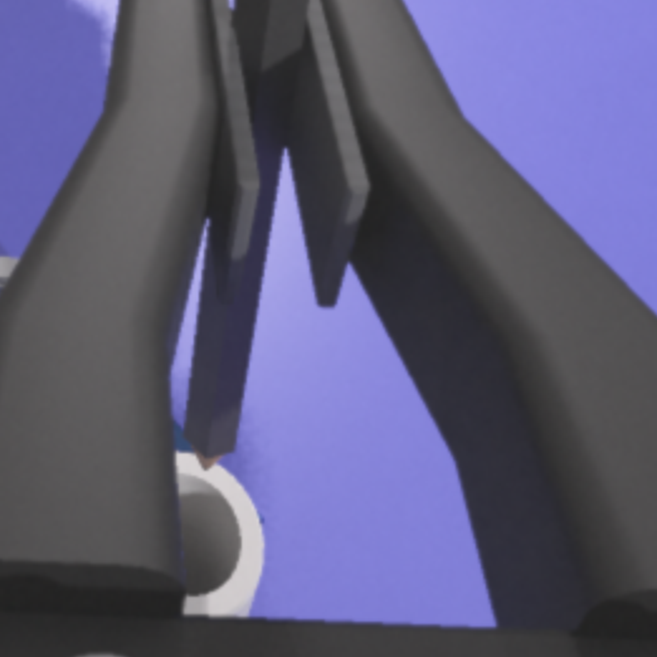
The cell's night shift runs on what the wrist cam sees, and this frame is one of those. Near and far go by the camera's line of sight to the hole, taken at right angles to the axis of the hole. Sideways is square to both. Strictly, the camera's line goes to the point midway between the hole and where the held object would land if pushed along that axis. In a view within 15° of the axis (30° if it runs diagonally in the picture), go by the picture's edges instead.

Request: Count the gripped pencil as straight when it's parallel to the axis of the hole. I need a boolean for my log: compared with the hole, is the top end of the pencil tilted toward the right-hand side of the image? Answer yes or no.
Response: no

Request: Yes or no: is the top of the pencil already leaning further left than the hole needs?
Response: yes

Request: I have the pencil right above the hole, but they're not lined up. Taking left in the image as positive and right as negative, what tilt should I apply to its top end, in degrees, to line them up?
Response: -2.4°

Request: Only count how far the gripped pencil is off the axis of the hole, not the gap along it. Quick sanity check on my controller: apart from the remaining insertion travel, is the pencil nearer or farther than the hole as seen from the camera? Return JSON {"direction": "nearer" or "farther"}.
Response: {"direction": "farther"}
